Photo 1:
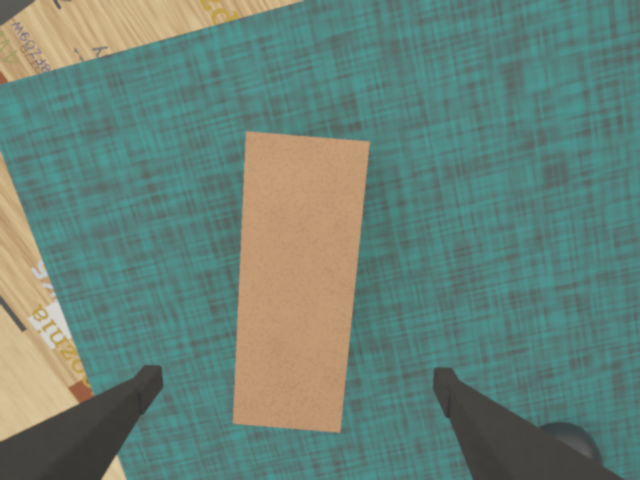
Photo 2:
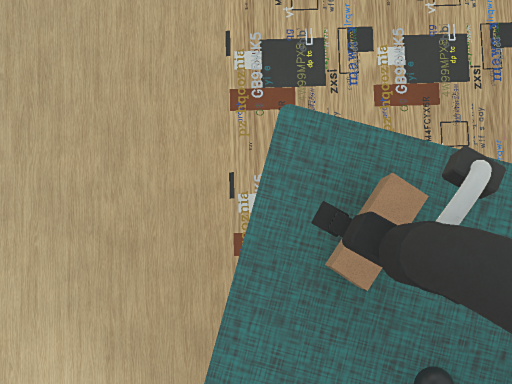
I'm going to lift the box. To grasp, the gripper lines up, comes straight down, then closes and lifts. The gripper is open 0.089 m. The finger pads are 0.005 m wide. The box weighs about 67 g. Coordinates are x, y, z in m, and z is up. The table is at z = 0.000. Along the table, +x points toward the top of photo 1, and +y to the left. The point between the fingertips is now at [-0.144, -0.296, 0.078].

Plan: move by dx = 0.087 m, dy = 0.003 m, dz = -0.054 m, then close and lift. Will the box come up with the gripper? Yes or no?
No

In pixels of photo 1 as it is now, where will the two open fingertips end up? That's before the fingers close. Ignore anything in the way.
[190, 120] and [403, 119]

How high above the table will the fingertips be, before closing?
0.024 m

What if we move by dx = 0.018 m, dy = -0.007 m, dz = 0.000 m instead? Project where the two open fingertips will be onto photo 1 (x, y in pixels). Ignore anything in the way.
[181, 325] and [458, 327]

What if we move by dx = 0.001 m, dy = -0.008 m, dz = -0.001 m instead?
[186, 372] and [455, 375]

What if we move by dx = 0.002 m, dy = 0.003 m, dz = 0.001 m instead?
[153, 373] and [425, 375]

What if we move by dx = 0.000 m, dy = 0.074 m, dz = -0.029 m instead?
[9, 337] and [228, 339]

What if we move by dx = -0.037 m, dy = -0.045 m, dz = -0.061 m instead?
[307, 382] and [490, 383]

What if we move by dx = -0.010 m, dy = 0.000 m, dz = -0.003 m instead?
[168, 398] and [429, 401]

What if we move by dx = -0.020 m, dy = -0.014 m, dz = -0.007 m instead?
[213, 417] and [463, 420]

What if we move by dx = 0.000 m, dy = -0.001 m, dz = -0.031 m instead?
[195, 337] and [416, 338]
